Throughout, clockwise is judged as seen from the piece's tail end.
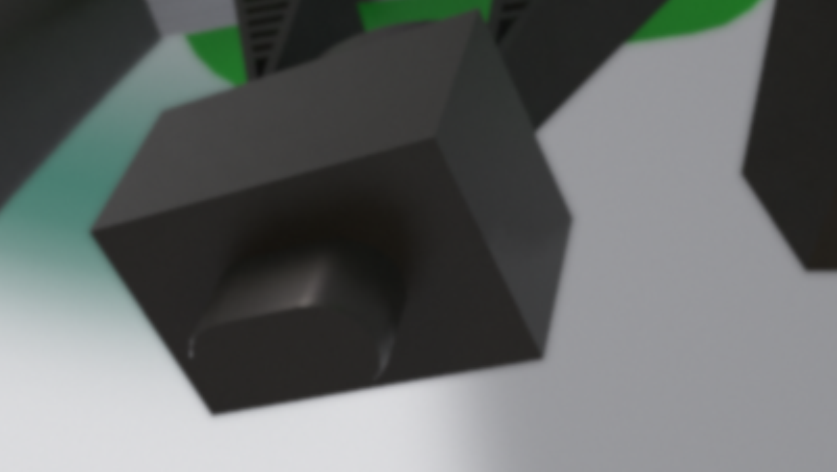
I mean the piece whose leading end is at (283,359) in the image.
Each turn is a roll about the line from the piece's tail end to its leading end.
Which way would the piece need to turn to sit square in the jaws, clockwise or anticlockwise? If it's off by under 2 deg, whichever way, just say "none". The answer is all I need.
Anticlockwise
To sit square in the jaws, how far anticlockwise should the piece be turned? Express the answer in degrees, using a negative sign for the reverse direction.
9
